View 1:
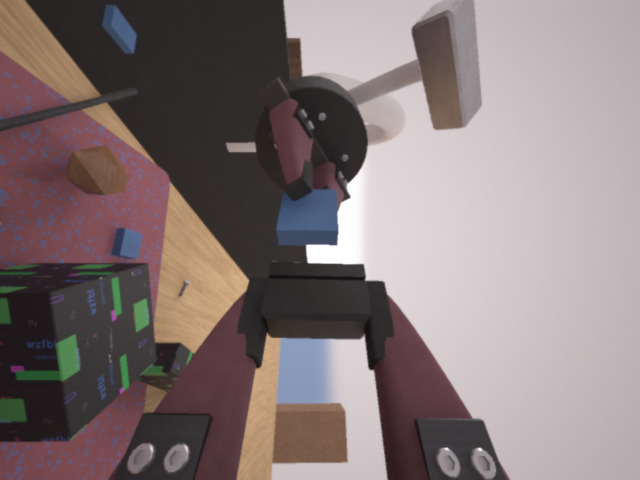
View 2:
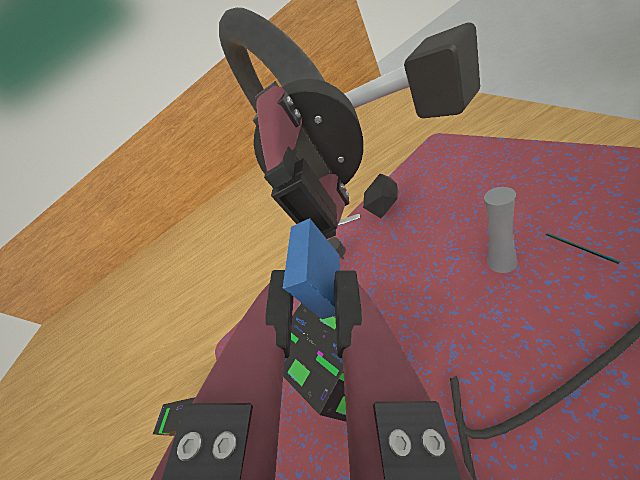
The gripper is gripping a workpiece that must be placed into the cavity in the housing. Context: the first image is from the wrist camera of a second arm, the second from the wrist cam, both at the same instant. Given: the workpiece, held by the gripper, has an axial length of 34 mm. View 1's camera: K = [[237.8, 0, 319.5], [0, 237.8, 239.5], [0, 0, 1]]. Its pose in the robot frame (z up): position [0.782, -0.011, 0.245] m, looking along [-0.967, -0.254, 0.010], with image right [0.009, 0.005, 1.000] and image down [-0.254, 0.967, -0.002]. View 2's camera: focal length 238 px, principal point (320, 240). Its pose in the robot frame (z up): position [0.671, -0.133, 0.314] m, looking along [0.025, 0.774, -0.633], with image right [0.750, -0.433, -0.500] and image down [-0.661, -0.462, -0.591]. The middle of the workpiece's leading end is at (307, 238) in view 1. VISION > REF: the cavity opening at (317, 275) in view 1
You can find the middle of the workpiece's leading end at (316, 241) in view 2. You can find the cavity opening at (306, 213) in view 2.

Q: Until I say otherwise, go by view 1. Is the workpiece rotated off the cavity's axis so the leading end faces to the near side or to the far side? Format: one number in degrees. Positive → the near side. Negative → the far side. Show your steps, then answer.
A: Leading end at (307, 238)
30 mm back along its center line: (310, 200)
If it were straight, that would be at (310, 200)
The difference has a component of 0.0 px to the near side
At about 1.45 px/mm, that's 0.0 / 1.45 = 0.0 mm
Its tail end leans asin(0.0 / 30) = 0° that way
Answer: 0

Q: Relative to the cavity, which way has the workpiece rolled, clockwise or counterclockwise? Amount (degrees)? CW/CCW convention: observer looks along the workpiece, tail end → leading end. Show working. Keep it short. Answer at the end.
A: Across its leading end, its midline runs from (277, 237) to (338, 238)
Matched to the cavity, that would run from (277, 237) to (338, 239)
So it's rolled about 1° clockwise
Answer: Clockwise, 1°

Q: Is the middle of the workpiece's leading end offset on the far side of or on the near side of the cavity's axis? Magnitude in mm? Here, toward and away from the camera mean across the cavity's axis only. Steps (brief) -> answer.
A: View 1: leading end at (307, 238), cavity at (317, 275)
View 2: leading end at (316, 241), cavity at (306, 213)
Let g be the gap along the axis, d the offset away from view 1's camera, and s the offset to the right in view 1
s ≈ -5.0 mm
In view 1 it looks 17.6 mm out along the axis: 0.81 g - 0.59 d - 0.02 s = 17.6
In view 2 it looks 13.2 mm out along the axis: 0.64 g + 0.48 d - 0.6 s = 13.2
Solving: g = 18.8 mm, d = -3.8 mm
Answer: Near side, 3.8 mm

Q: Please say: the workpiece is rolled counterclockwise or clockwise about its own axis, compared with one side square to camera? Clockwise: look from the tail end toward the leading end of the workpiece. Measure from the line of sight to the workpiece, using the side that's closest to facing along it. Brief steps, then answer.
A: Across its leading end, its midline runs from (277, 237) to (338, 238)
Square to the camera, that would run from (277, 236) to (338, 240)
So it's rolled about 4° clockwise
Answer: Clockwise

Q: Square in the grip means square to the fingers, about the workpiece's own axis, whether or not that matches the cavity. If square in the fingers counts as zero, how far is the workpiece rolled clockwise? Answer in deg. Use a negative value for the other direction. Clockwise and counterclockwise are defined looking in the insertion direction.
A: -31

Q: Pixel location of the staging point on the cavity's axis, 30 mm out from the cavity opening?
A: (318, 228)

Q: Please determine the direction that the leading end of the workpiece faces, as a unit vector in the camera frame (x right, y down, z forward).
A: [-0.01, 0.71, -0.70]

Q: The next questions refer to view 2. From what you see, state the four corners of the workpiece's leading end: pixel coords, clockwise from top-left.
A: (290, 226), (309, 217), (339, 254), (322, 260)

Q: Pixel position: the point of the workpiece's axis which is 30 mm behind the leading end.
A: (315, 294)

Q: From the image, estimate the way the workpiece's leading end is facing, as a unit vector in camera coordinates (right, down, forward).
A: [0.01, -0.72, 0.70]

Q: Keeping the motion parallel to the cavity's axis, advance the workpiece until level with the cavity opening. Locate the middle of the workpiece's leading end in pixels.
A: (317, 216)

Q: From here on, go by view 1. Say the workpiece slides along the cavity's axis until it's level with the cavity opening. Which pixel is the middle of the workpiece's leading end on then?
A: (305, 270)
